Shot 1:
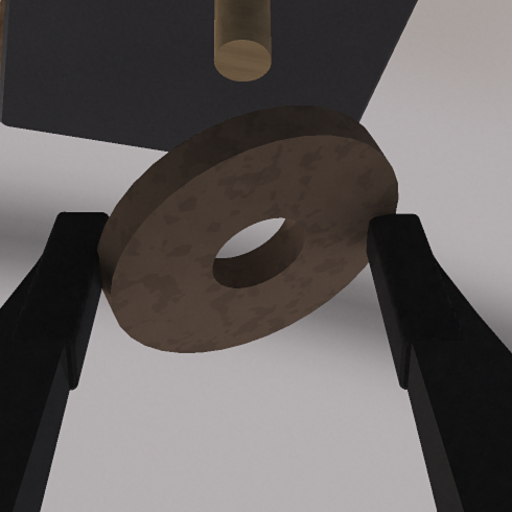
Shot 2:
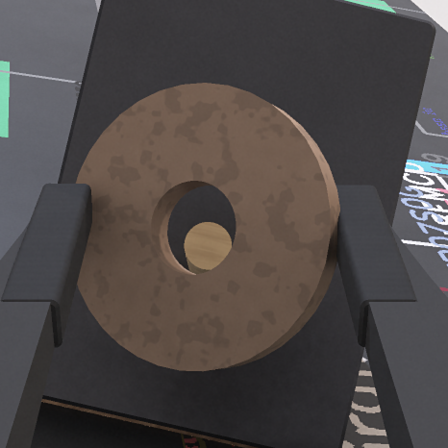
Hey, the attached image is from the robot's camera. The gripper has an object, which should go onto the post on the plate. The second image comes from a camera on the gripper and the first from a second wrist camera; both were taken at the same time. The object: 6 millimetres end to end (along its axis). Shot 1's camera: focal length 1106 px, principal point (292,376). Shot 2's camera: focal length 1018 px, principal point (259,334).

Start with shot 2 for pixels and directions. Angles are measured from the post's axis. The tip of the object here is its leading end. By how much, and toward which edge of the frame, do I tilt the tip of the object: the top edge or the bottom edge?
2.4° toward the bottom edge

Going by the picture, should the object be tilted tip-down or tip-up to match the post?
tip-down

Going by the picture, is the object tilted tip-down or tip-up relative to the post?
tip-up

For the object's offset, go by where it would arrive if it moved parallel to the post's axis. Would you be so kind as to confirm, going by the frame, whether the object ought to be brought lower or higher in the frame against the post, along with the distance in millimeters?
Higher, 1.5 mm

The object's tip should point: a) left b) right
a

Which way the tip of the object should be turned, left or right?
It should be turned to the left.
